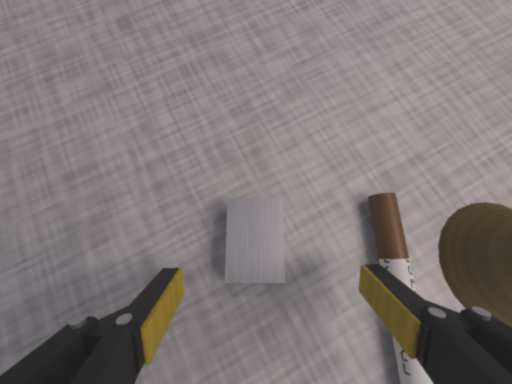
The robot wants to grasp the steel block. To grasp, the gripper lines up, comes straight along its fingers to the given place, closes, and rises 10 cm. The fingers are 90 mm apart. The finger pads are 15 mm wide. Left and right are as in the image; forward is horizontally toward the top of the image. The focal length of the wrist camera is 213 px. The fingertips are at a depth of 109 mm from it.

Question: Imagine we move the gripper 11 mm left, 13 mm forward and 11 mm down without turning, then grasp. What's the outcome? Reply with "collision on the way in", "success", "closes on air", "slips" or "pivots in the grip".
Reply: success

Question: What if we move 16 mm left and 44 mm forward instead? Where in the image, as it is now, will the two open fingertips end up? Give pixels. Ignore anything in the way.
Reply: (162, 196) and (321, 193)

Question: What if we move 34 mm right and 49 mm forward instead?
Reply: (251, 188) and (408, 186)

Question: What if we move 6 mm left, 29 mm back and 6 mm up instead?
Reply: (161, 353) and (360, 348)

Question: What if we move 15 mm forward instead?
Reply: (186, 249) and (355, 246)

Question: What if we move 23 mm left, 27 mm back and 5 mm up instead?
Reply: (124, 347) and (320, 342)

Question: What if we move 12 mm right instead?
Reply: (206, 280) and (381, 277)

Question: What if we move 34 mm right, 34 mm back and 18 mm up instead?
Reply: (250, 381) and (478, 375)
